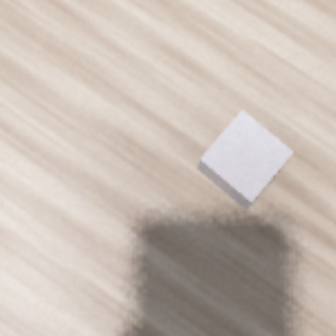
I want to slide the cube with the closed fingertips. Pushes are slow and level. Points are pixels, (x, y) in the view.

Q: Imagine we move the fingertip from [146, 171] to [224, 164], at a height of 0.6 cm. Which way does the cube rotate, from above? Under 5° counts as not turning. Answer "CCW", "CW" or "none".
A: none
